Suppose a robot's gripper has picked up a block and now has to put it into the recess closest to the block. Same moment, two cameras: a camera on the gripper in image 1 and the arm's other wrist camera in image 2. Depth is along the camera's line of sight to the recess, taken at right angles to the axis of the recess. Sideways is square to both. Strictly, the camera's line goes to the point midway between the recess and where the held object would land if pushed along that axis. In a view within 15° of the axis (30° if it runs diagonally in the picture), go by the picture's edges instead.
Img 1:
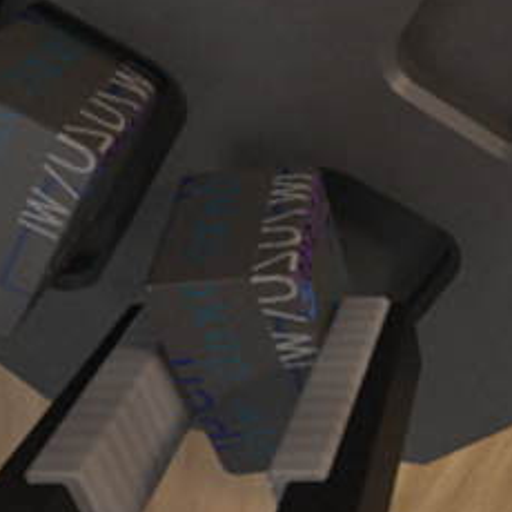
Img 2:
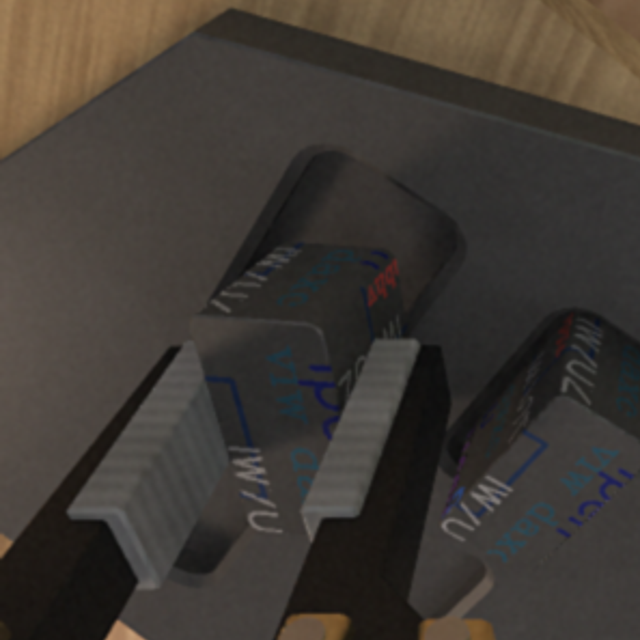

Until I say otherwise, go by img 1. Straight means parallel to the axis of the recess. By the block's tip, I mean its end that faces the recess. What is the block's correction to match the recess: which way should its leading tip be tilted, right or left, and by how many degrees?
Right, 7.5 degrees

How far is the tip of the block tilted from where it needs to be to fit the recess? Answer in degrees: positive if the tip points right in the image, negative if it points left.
-7.5°

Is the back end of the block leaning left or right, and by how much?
Right, 7.5°

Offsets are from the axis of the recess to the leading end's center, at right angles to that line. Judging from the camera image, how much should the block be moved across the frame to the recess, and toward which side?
8 mm toward the right

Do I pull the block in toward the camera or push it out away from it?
Push it out away from the camera, 7 mm.

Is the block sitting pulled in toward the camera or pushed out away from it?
Pulled in toward the camera, 7 mm.

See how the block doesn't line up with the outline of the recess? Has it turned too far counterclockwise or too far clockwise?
counterclockwise

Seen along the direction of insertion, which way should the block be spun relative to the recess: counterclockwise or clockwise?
It should be spun clockwise.

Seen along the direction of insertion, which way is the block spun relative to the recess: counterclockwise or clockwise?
It's spun counterclockwise.
